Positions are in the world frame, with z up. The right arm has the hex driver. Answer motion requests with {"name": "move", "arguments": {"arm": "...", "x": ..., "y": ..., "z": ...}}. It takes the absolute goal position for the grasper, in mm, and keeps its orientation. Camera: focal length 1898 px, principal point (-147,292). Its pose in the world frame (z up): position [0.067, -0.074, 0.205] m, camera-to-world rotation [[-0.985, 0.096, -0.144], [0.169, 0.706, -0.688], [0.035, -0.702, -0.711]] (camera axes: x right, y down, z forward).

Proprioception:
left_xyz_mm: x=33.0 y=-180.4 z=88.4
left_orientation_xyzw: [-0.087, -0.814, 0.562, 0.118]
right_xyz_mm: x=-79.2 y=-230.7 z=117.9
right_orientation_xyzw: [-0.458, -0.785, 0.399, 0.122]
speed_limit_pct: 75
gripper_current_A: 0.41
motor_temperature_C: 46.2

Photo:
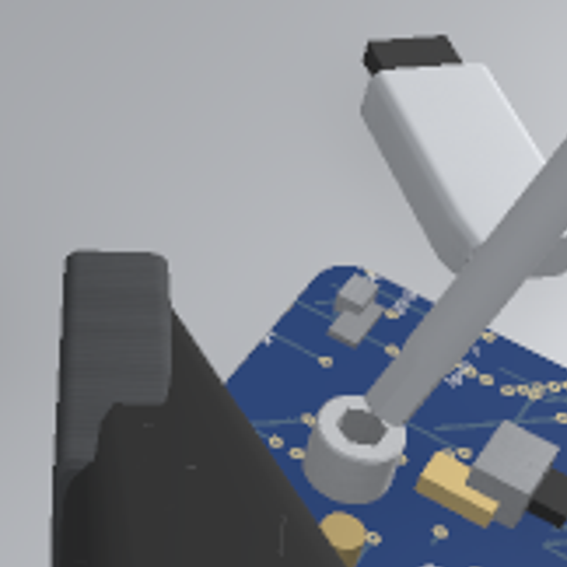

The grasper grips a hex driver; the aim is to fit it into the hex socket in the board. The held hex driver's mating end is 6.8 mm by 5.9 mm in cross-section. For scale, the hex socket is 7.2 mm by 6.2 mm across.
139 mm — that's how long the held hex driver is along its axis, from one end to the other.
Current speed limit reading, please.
75%
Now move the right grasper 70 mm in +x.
{"name": "move", "arguments": {"arm": "right", "x": -9.2, "y": -230.7, "z": 117.9}}
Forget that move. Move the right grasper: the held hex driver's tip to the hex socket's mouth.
{"name": "move", "arguments": {"arm": "right", "x": -79.6, "y": -235.0, "z": 109.6}}
